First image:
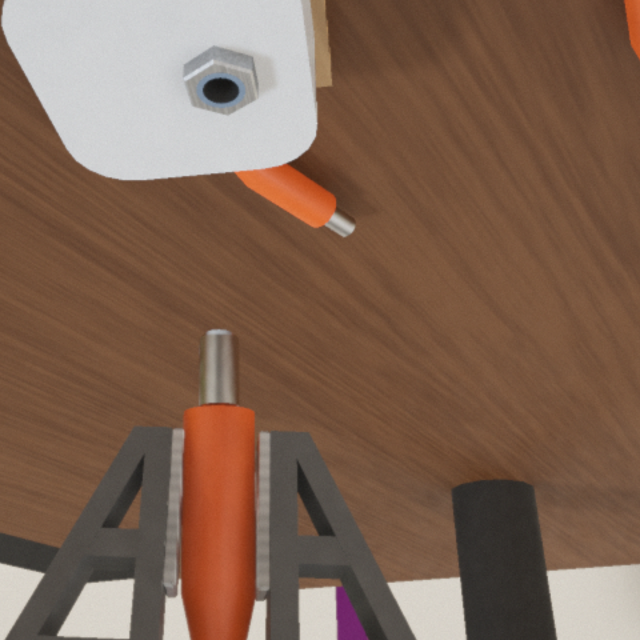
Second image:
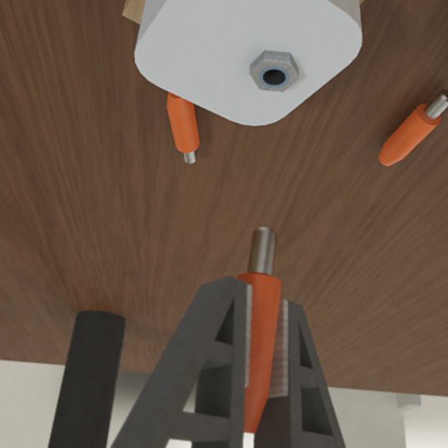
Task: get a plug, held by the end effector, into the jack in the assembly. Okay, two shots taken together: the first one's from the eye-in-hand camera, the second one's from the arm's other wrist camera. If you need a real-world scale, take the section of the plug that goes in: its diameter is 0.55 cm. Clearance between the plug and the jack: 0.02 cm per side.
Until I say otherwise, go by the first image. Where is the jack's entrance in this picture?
(221, 90)
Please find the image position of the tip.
(219, 333)
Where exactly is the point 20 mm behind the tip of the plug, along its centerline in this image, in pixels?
(218, 481)
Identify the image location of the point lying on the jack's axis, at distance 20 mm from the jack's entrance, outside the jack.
(216, 192)
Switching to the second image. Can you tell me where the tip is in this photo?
(265, 230)
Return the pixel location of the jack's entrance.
(274, 77)
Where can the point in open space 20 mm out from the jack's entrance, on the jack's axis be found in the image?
(272, 141)
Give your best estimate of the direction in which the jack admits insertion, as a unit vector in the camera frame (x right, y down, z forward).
[0.05, -0.88, 0.48]
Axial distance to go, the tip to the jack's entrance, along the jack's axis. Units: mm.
42.4 mm
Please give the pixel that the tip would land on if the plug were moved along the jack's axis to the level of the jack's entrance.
(271, 83)
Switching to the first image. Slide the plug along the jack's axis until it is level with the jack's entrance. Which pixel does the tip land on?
(227, 100)
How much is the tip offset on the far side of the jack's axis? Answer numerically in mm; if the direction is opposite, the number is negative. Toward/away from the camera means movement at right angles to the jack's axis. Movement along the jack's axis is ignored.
2.1
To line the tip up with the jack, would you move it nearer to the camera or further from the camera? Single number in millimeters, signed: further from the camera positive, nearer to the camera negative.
-2.1
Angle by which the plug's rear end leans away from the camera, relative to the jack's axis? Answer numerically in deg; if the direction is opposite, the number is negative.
9
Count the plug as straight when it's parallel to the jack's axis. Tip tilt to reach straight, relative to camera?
9° away from the camera.
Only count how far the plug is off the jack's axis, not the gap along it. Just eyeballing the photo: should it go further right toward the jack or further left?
It should go further left.
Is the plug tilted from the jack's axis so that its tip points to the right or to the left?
Left
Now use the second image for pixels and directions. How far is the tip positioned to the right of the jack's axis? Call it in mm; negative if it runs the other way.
-0.8
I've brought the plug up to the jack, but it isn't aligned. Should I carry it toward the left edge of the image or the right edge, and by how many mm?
The right edge, 0.8 mm
